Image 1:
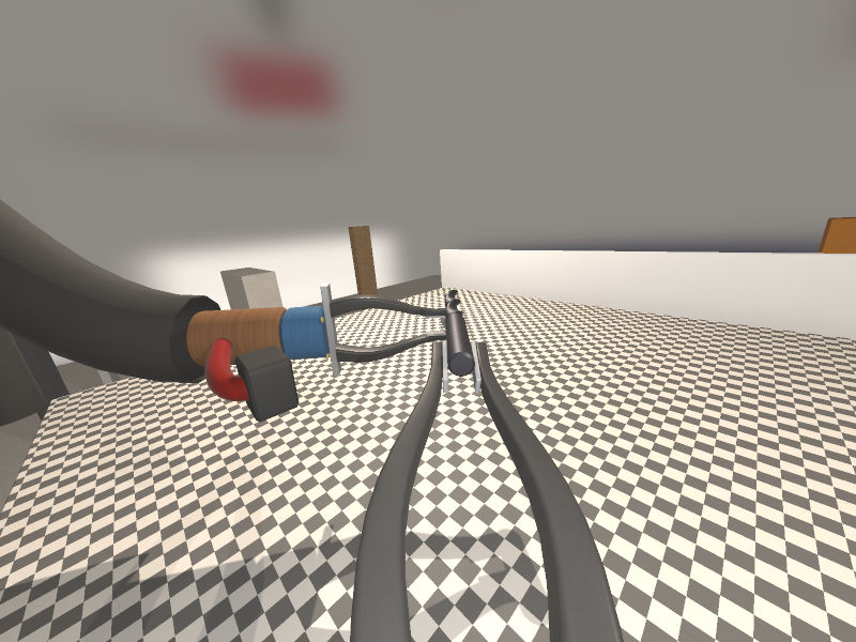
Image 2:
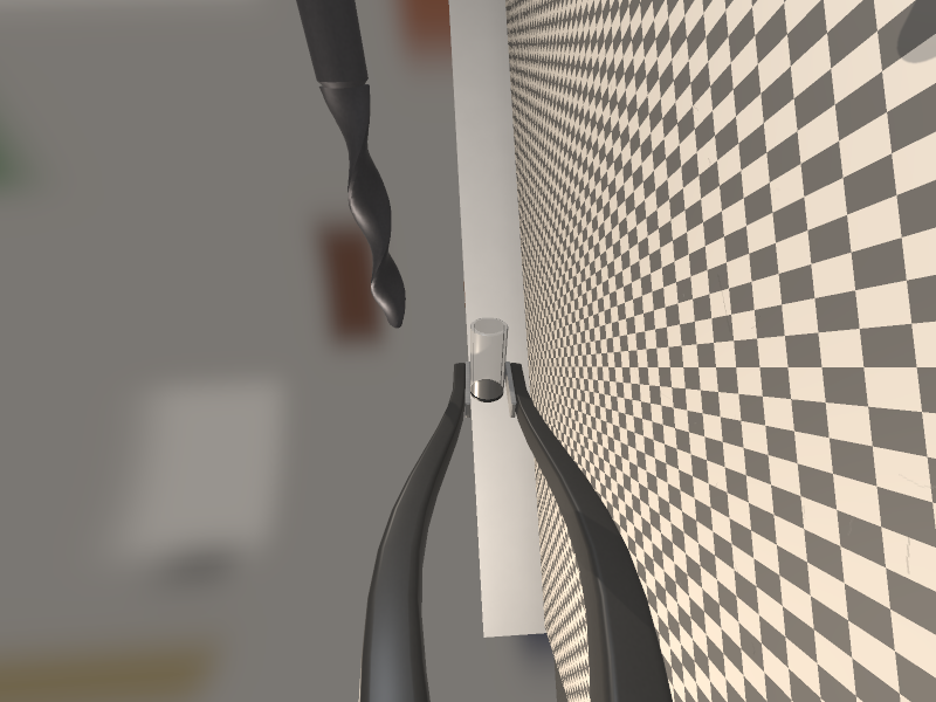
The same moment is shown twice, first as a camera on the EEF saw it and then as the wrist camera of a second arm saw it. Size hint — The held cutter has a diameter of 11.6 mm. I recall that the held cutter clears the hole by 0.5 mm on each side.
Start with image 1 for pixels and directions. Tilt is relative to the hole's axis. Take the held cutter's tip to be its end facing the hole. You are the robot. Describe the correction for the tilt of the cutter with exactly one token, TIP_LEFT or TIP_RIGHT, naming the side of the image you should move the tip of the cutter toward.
TIP_LEFT
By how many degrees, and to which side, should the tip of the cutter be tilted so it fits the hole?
11° to the left
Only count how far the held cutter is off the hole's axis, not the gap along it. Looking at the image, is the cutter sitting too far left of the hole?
Yes
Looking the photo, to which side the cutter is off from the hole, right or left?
Left
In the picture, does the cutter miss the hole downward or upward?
It misses upward in the picture.
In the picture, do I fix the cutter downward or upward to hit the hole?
Fix it downward in the picture.
